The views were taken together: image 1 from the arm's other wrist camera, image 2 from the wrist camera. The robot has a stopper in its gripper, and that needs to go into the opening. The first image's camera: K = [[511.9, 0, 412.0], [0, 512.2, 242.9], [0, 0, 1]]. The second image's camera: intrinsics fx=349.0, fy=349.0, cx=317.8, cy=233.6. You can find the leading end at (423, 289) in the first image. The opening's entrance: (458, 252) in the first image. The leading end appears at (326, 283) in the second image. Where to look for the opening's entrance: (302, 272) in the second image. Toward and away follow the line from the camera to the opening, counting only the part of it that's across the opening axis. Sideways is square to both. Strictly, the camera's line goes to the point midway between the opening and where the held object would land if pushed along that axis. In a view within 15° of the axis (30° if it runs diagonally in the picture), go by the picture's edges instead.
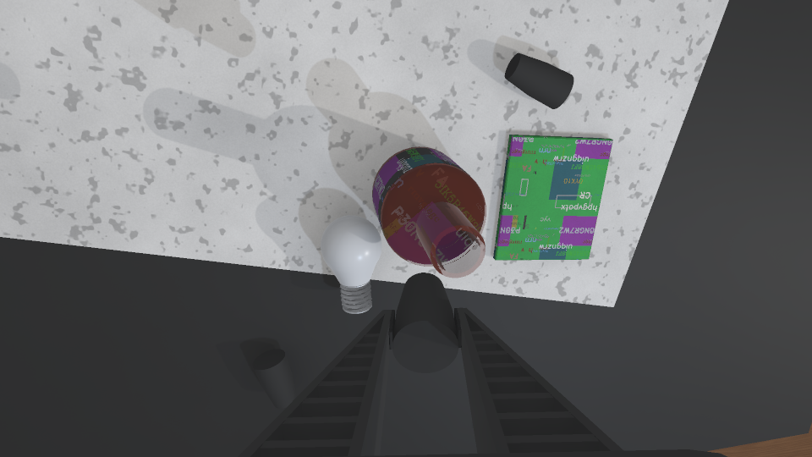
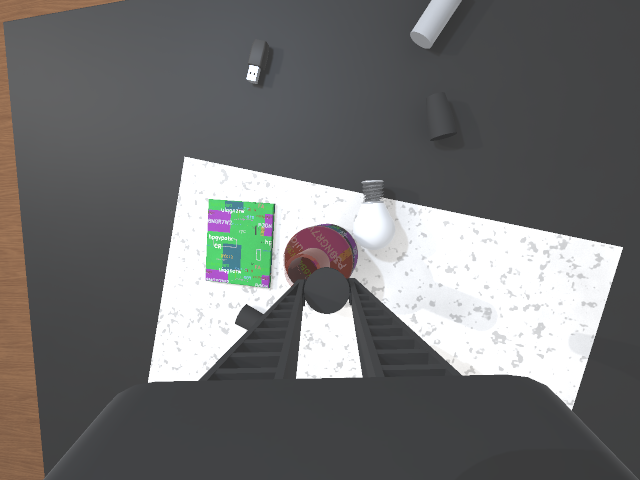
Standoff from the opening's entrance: 28.8 mm
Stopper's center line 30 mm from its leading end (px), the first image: (425, 346)
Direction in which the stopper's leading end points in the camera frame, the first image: [0.00, -0.46, 0.89]
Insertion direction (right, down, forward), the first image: [-0.17, -0.36, 0.92]
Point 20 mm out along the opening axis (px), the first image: (472, 273)
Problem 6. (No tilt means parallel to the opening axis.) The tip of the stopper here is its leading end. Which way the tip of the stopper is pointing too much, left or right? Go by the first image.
It points too much to the right.
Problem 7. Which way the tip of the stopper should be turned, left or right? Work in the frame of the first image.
It should be turned to the left.
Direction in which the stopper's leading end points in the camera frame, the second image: [0.02, 0.03, 1.00]
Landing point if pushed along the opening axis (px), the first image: (409, 257)
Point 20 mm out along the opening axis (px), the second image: (293, 279)
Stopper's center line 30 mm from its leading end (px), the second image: (326, 290)
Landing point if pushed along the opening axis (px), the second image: (335, 272)
